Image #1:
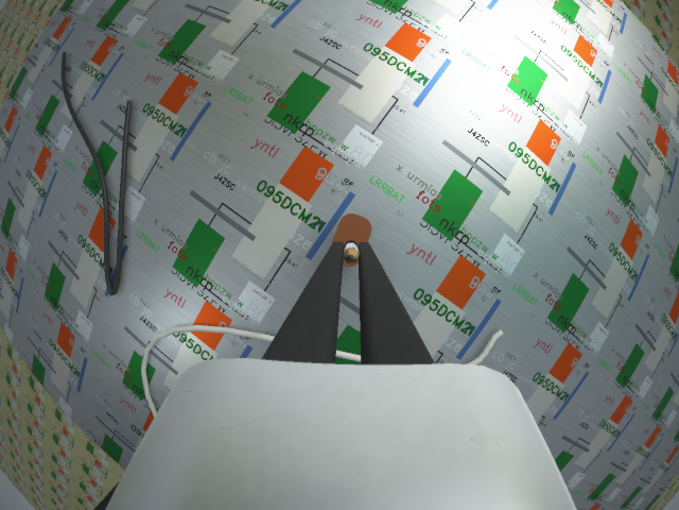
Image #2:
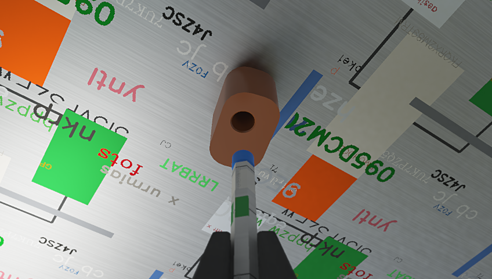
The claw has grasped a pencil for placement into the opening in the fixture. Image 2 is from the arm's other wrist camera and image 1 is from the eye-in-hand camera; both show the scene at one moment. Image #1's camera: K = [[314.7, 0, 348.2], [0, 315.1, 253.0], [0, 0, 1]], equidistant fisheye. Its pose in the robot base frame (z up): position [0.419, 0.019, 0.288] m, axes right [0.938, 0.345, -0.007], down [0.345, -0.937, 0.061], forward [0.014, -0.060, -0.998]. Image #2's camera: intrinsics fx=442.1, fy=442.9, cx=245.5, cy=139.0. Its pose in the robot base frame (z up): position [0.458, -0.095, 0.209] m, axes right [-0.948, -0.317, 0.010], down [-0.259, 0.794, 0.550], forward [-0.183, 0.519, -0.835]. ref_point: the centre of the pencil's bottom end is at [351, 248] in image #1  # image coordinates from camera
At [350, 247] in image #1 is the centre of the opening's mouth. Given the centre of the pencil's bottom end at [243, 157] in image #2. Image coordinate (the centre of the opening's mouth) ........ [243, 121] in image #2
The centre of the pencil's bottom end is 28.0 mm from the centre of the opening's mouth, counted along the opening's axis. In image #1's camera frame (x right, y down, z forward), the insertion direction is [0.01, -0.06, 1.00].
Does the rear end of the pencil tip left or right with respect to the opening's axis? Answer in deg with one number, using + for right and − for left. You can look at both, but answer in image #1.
-0.1

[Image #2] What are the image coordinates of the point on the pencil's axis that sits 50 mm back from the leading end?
[243, 245]

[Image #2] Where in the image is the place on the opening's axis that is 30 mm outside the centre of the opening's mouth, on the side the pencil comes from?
[243, 158]

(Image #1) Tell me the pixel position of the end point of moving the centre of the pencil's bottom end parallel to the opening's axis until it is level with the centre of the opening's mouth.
[351, 246]

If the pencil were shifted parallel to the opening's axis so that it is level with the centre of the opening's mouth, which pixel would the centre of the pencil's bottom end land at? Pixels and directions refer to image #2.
[242, 123]

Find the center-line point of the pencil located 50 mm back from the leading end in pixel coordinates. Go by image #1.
[350, 252]

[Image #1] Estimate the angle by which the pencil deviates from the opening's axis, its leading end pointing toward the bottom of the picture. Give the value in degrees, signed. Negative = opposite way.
-0.4

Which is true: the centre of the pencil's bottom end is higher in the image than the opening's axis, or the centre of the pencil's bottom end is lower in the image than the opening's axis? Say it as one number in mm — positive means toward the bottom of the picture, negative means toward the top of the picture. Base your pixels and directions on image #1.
-0.7

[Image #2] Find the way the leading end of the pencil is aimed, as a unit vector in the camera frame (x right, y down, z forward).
[-0.01, -0.55, 0.84]

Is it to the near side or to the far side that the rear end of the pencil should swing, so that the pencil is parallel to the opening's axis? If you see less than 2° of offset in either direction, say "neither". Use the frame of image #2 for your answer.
neither

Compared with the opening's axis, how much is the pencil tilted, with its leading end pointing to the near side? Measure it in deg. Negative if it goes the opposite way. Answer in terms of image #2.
-0.4
